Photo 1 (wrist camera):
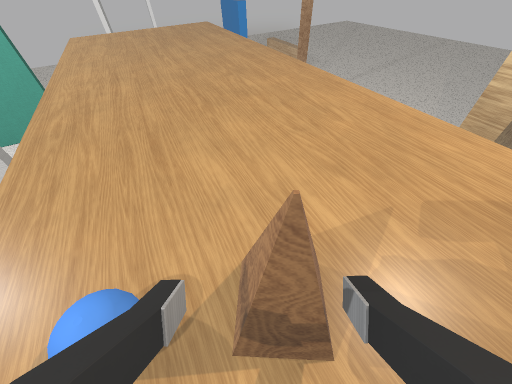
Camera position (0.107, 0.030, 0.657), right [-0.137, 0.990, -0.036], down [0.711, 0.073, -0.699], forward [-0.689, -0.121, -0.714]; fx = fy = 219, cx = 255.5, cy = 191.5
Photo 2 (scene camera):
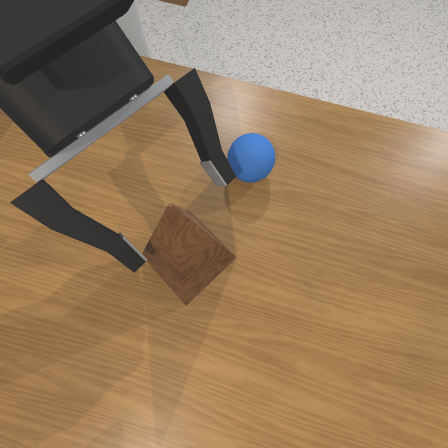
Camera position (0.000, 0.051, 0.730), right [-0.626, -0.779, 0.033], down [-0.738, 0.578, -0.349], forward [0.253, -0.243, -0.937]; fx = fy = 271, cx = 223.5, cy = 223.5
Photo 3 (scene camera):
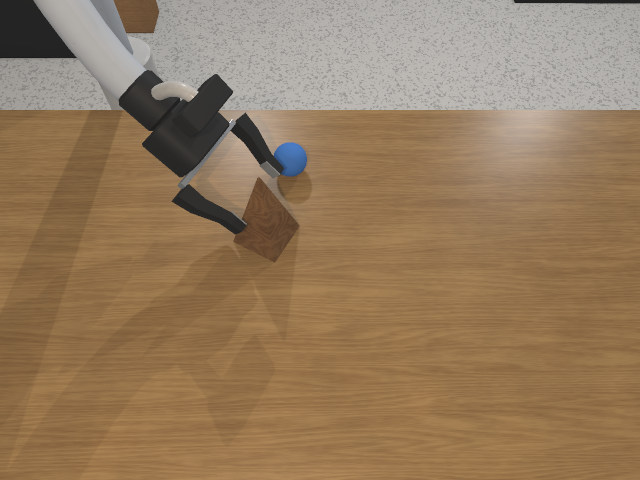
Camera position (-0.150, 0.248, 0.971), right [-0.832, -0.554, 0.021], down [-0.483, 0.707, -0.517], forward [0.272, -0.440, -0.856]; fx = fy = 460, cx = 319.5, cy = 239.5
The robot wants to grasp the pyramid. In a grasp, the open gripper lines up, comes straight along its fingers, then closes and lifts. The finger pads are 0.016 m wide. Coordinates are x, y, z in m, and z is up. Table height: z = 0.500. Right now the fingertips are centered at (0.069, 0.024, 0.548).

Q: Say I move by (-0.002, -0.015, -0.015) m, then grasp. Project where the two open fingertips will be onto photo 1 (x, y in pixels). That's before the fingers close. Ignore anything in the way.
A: (168, 297) and (306, 294)

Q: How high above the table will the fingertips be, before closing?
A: 0.033 m

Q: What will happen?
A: A finger hits the pyramid on the way in.
